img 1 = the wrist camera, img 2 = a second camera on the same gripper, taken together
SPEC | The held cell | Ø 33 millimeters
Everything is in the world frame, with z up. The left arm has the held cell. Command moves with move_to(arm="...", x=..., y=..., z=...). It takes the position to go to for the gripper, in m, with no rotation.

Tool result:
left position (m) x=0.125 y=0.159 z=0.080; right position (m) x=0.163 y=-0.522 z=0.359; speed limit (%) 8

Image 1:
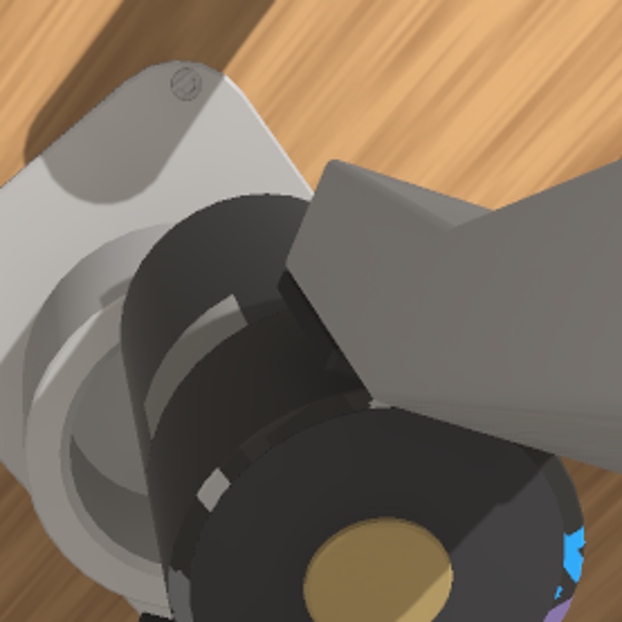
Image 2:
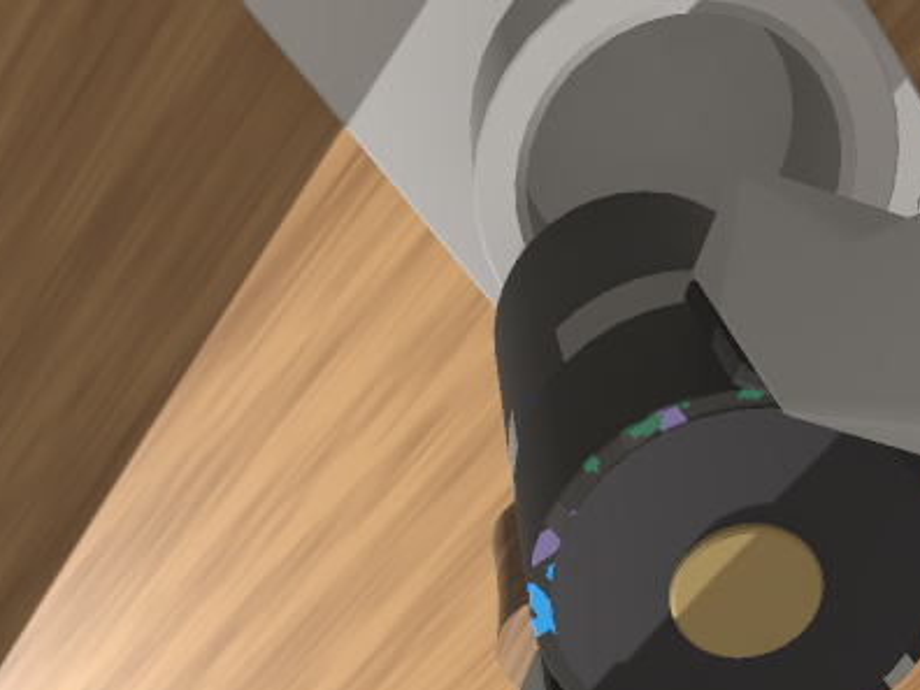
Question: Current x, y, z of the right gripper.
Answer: x=0.163 y=-0.522 z=0.359
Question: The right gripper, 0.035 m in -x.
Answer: move_to(arm="right", x=0.128, y=-0.522, z=0.359)
